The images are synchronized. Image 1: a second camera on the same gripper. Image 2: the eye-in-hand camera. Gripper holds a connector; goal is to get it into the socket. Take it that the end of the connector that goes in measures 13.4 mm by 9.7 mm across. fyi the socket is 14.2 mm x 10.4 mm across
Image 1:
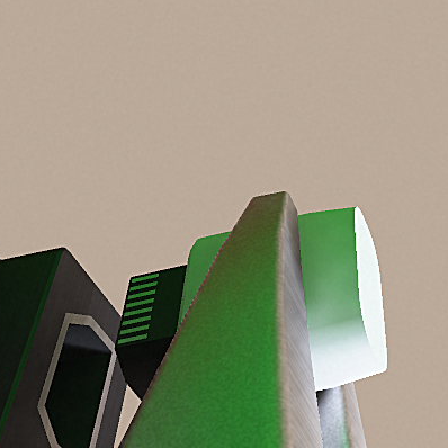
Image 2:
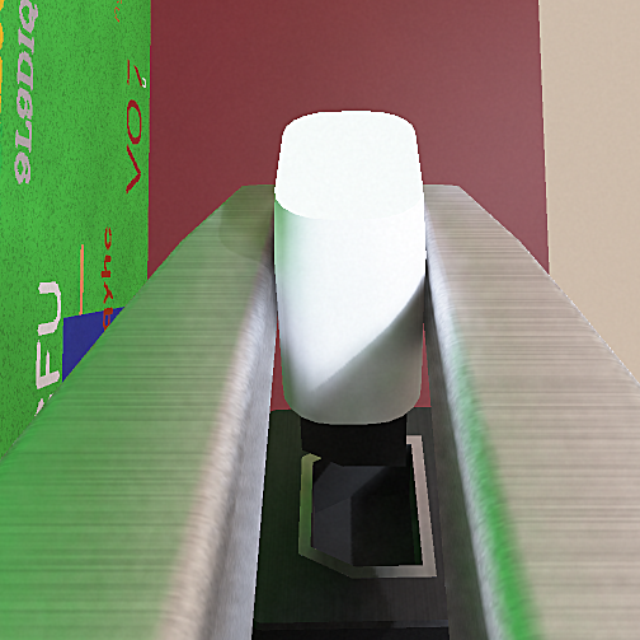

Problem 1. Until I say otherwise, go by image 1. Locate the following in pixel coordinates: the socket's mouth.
(78, 385)
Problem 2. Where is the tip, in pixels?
(139, 334)
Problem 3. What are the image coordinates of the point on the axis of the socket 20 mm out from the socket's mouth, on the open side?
(238, 357)
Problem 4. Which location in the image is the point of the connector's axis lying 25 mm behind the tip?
(338, 291)
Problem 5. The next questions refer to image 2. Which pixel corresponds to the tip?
(353, 414)
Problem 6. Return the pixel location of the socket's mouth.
(364, 501)
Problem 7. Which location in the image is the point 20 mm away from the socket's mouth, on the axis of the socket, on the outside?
(364, 349)
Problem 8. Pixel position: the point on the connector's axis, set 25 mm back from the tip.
(349, 199)
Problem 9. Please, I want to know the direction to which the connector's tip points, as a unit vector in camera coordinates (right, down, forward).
[0.01, 0.87, 0.49]
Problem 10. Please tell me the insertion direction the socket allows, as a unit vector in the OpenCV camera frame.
[0.01, 0.86, 0.51]
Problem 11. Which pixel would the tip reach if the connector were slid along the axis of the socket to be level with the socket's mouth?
(353, 464)
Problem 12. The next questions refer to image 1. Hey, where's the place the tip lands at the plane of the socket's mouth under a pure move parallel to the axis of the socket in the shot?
(84, 344)
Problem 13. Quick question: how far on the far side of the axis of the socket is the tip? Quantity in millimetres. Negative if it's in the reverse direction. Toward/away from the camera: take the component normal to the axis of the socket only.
+1.7
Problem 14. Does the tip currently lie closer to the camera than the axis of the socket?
no
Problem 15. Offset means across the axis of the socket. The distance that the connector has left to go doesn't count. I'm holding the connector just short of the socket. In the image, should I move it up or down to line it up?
down
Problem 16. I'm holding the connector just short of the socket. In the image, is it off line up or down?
up
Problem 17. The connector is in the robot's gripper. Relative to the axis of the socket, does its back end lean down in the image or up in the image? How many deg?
up, 1°
